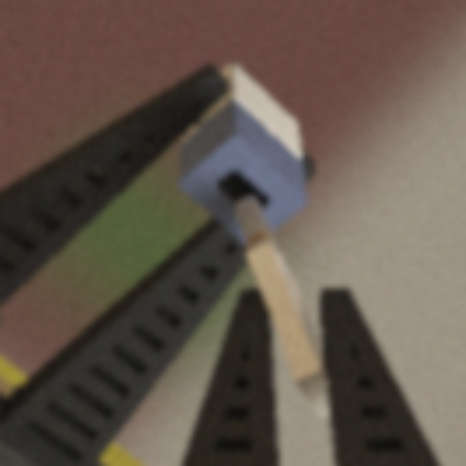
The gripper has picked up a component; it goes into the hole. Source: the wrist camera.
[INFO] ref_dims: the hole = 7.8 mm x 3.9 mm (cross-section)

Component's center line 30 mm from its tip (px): (313, 373)
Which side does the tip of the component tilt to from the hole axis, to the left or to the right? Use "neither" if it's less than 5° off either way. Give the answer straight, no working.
Left
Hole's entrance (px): (243, 193)
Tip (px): (251, 213)
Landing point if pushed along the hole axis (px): (250, 199)
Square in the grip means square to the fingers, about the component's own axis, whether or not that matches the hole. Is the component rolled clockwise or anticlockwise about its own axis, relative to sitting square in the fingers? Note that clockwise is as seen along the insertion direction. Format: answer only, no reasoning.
Anticlockwise
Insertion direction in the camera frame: [-0.02, -0.58, 0.81]
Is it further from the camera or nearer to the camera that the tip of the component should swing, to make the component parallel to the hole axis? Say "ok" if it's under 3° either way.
Further
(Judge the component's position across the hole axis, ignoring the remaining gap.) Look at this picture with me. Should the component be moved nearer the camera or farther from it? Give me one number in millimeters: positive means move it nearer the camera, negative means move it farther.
+1 mm
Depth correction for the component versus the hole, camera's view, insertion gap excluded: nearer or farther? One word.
nearer
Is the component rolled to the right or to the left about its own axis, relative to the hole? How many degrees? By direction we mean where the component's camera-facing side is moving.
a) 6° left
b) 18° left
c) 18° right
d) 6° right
c
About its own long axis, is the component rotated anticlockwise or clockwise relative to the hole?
Clockwise
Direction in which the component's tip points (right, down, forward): [-0.26, -0.74, 0.62]
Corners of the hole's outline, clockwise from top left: (216, 185), (234, 169), (270, 201), (252, 216)
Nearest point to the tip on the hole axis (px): (244, 207)
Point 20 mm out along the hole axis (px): (247, 270)
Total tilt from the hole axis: 20°
